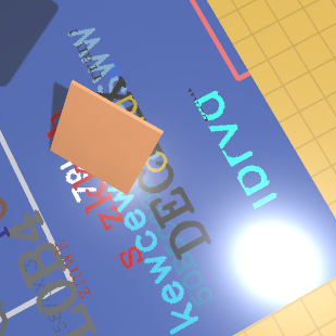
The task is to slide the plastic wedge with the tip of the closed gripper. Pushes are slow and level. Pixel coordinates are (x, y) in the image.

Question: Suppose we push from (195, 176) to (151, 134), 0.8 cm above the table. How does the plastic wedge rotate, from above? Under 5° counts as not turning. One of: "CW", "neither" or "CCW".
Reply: CCW
